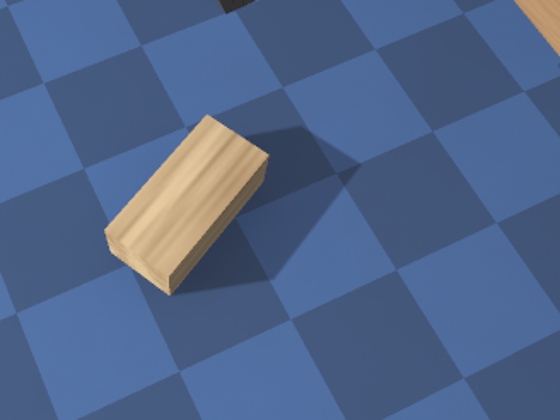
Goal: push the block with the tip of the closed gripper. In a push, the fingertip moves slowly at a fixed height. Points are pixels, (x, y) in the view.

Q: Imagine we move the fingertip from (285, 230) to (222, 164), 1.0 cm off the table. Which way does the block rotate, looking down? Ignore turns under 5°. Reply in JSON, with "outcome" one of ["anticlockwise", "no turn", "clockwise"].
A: {"outcome": "anticlockwise"}
